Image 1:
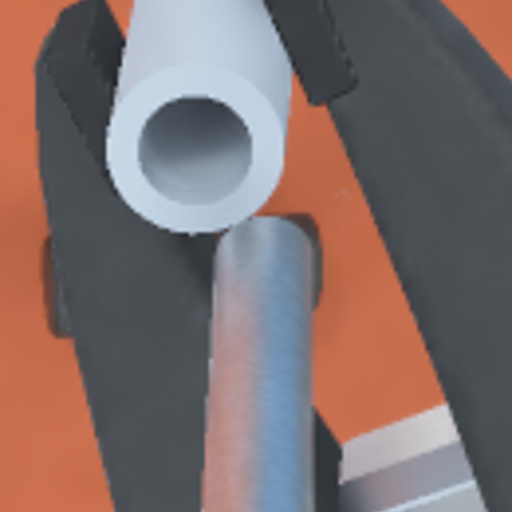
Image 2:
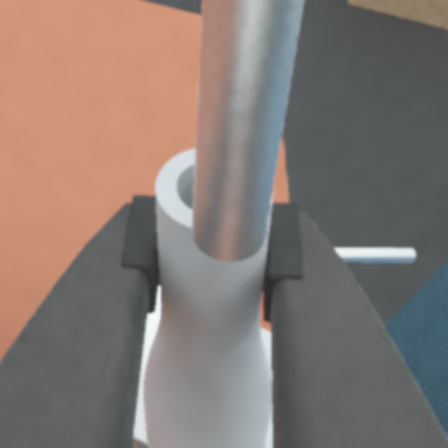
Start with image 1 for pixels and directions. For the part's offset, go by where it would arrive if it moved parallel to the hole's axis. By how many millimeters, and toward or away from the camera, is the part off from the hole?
8.8 mm away from the camera.
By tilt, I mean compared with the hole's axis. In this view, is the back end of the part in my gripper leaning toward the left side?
No
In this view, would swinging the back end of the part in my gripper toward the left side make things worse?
No
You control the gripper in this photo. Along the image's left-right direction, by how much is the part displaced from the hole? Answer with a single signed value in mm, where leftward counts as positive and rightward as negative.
-8.3 mm
